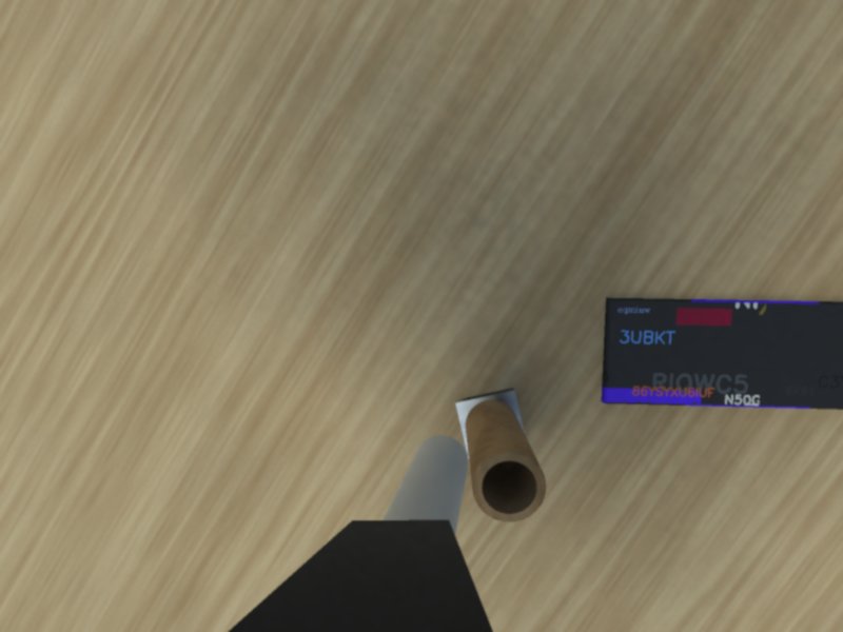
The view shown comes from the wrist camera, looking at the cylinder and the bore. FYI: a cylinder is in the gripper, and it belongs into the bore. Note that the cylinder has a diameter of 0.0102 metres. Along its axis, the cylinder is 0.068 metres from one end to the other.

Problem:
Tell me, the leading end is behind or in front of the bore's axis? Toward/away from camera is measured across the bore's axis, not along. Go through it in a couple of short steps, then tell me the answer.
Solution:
Leading end at (441, 461), bore at (509, 487)
Gap along the axis ≈ 7.1 mm
Pushed straight in, it lands at (442, 449)
Its miss has a component of 46.5 px toward the viewer
Scale that way ≈ 4.77 px/mm
Offset = 46.5 / 4.77 = 9.7 mm
So: in front
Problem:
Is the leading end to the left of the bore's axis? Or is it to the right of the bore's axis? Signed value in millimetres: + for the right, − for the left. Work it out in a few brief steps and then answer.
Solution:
Leading end at (441, 461), bore at (509, 487)
Gap along the axis ≈ 7.1 mm
Pushed straight in, it lands at (442, 449)
Its miss has a component of 61.2 px to the left
Scale that way ≈ 4.91 px/mm
Offset = 61.2 / 4.91 = 12.5 mm
So: -12.5
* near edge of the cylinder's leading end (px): (437, 435)
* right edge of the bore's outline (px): (536, 484)
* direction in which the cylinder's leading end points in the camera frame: [0.15, -0.08, 0.99]
